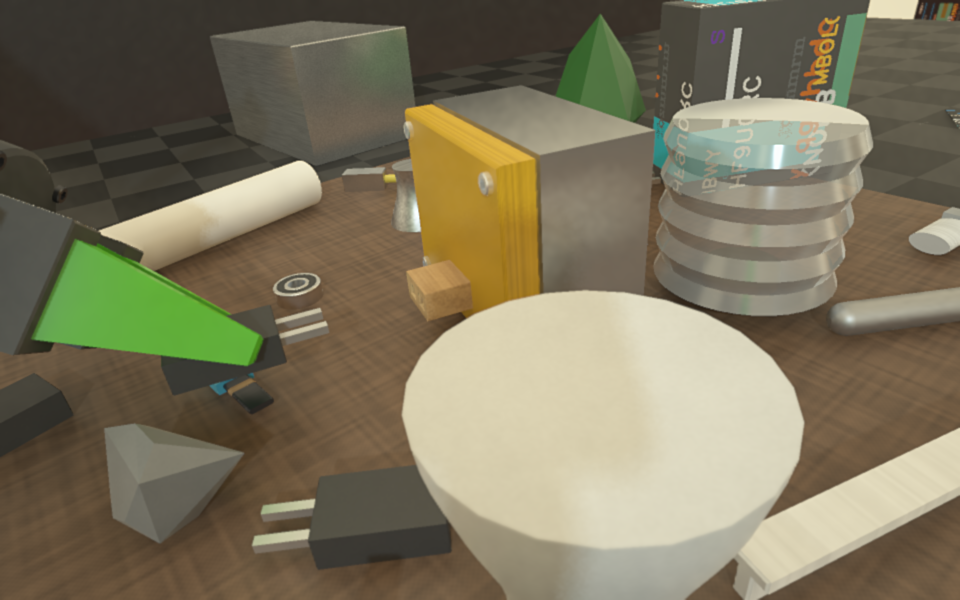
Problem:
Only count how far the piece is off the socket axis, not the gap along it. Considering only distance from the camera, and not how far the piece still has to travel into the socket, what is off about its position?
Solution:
It is too close to the camera
